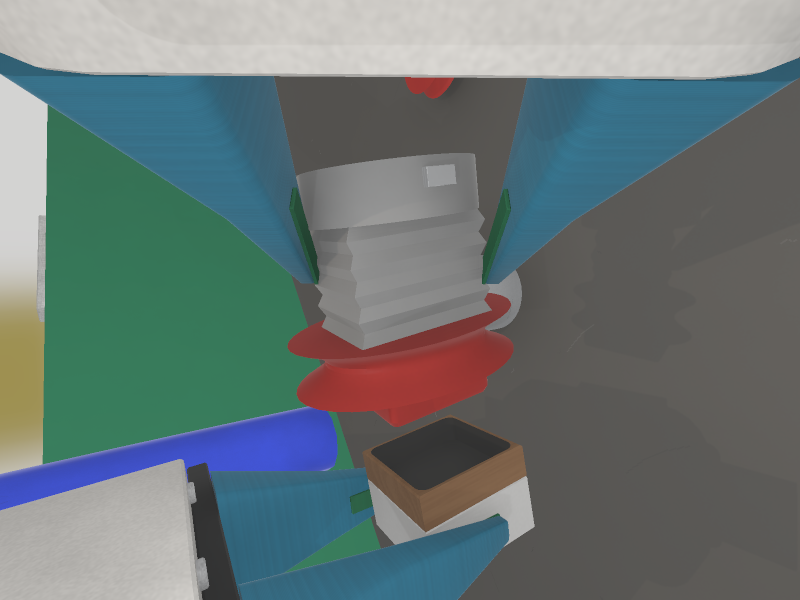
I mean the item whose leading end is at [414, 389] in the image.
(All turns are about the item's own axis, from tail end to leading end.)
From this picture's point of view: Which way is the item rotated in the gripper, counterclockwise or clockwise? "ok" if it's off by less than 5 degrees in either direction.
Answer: counterclockwise
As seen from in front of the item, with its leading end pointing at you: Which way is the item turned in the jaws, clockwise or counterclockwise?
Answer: clockwise
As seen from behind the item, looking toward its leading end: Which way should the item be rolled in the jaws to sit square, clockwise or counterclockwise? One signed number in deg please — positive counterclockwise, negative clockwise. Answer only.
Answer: -31
